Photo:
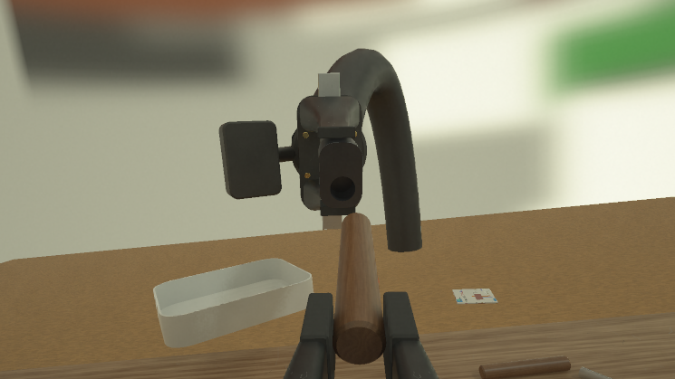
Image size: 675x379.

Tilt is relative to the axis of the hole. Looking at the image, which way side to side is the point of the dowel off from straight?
Right
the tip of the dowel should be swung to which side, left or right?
left
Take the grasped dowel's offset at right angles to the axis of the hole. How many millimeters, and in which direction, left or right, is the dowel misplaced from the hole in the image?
1.6 mm, right
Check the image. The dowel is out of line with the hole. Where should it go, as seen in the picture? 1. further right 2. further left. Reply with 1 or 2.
2
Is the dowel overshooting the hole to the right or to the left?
right
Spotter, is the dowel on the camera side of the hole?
No
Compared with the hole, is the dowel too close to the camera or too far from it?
Too far
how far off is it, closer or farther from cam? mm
farther, 4.5 mm
